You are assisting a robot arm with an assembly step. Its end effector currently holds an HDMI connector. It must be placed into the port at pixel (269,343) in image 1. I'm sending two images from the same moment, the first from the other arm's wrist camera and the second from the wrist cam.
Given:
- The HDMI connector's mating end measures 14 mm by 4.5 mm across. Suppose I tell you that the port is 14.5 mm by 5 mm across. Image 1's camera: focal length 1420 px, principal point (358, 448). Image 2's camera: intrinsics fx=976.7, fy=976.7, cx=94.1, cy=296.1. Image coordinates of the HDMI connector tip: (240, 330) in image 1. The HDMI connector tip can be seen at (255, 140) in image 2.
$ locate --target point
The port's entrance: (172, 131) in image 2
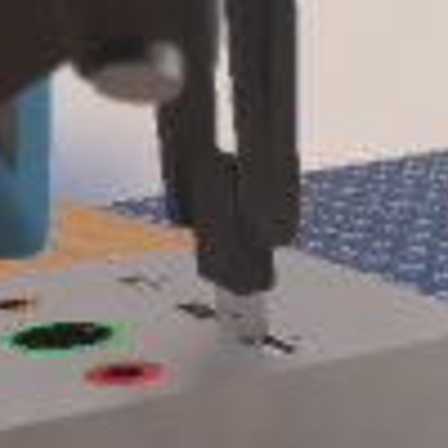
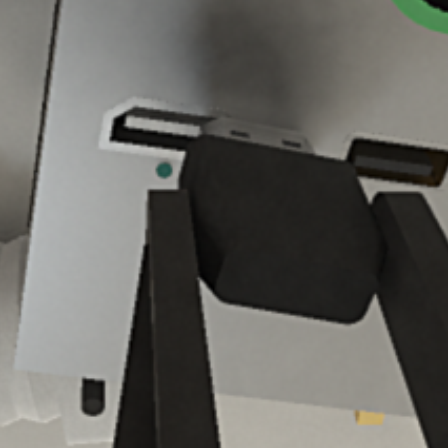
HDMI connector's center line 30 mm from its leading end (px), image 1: (225, 164)
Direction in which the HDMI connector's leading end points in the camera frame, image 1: [0.06, 0.92, 0.38]
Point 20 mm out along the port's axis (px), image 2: (182, 223)
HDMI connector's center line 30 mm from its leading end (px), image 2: (294, 282)
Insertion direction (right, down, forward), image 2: [0.01, -0.61, 0.79]
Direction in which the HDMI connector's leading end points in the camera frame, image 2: [0.01, -0.58, 0.82]
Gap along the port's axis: 0.3 mm
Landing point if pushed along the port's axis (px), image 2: (255, 139)
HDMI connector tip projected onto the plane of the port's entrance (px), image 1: (240, 331)
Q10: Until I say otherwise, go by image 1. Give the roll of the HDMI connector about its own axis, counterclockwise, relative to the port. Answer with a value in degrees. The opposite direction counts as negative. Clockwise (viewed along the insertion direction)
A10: -2.8
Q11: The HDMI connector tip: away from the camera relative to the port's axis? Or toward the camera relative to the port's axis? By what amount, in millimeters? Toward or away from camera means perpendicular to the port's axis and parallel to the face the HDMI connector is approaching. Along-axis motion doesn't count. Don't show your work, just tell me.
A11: Away, 8.6 mm
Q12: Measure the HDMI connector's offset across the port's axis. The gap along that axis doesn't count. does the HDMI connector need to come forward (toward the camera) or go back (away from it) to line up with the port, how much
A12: forward, 8.6 mm
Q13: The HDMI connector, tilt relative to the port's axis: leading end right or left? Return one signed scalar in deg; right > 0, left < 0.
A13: 1.8
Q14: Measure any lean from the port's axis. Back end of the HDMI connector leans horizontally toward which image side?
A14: Left
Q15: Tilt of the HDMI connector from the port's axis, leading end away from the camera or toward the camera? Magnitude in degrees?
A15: Away, 1.4 degrees
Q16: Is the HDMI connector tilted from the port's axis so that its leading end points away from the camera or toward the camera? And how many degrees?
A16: Away, 1.4 degrees
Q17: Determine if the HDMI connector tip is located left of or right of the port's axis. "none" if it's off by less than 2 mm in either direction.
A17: Left
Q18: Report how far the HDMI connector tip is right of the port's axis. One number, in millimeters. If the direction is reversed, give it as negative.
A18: -5.0
